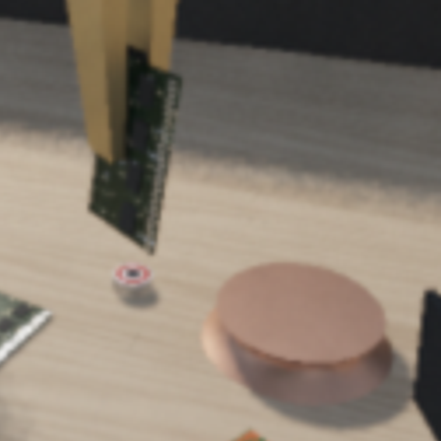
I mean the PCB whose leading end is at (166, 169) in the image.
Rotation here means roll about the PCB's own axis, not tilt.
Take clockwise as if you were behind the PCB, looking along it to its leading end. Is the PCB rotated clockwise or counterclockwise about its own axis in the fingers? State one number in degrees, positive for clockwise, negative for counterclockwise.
-11
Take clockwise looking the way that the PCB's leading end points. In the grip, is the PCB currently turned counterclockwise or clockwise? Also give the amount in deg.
counterclockwise, 11 degrees
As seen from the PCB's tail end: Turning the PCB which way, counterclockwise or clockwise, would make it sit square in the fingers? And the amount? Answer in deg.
clockwise, 11 degrees
